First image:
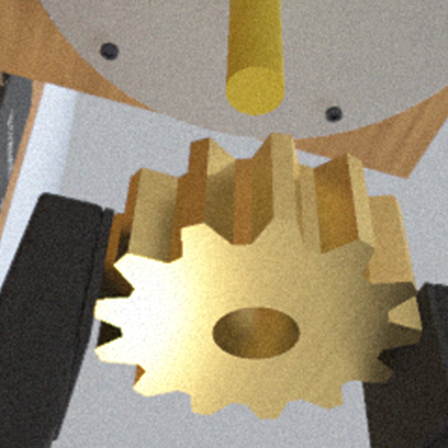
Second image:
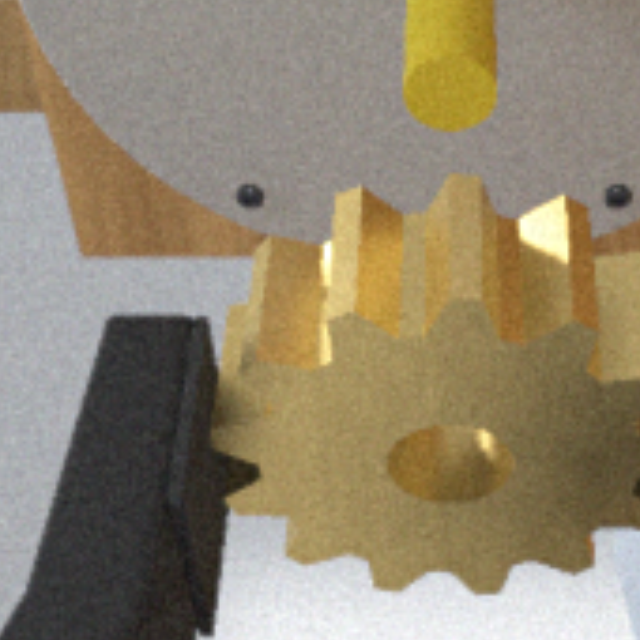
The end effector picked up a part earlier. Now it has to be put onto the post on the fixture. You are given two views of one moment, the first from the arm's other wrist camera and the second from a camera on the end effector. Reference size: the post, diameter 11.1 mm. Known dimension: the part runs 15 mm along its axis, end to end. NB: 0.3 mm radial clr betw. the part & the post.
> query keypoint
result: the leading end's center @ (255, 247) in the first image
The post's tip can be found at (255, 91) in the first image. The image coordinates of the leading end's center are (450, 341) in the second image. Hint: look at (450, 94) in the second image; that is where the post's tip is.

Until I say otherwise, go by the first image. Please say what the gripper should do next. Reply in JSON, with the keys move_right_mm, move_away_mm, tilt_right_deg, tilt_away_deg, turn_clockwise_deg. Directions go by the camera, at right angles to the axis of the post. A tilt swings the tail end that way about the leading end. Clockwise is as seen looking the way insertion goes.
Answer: {"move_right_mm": 0.0, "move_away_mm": 0.1, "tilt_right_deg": 0, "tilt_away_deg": 0, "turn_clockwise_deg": 0}
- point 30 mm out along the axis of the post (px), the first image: (255, 204)
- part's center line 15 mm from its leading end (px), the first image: (256, 331)
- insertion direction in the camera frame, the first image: [-0.01, -0.68, 0.73]
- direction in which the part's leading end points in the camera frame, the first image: [-0.01, -0.69, 0.73]
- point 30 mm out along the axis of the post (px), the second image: (450, 276)
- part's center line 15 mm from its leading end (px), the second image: (449, 461)
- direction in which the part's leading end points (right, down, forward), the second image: [0.00, -0.74, 0.68]
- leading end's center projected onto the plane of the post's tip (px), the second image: (450, 95)
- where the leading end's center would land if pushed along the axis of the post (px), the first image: (255, 91)
